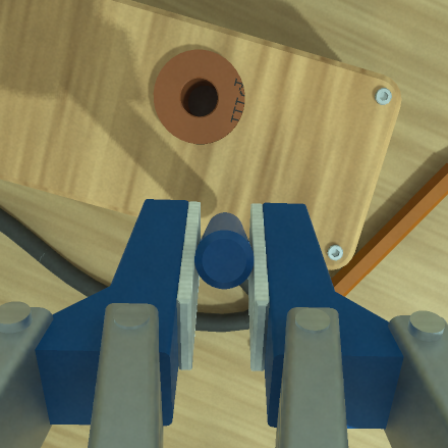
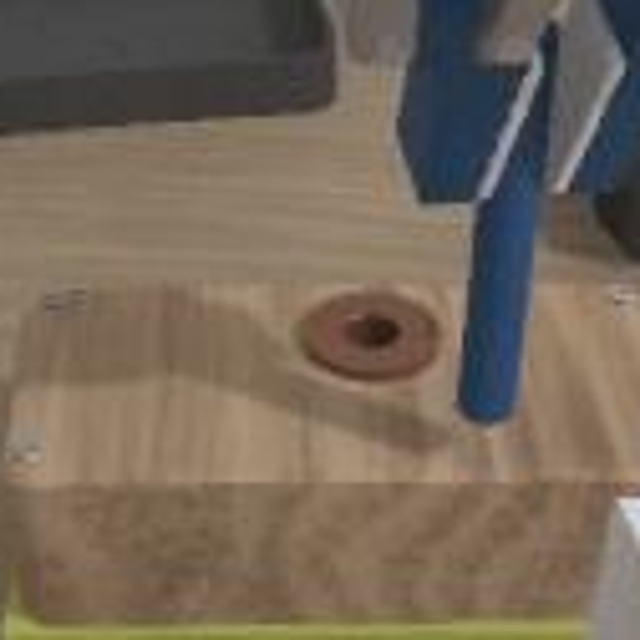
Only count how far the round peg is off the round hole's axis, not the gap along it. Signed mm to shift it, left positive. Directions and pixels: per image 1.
6.6 mm
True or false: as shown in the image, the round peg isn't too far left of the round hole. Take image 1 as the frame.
True
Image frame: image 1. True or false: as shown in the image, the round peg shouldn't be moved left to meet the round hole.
False
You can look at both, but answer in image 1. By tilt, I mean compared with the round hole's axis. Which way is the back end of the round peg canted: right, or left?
It's canted right.
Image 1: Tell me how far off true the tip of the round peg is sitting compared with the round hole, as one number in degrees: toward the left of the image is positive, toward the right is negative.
3°
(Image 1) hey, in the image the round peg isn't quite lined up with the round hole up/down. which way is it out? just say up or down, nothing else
down
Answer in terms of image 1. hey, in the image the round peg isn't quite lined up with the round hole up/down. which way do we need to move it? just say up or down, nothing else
up
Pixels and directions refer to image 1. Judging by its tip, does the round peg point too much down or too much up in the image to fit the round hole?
down
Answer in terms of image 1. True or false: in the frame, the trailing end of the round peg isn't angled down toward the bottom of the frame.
True
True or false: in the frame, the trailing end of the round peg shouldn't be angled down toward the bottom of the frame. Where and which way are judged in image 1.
False
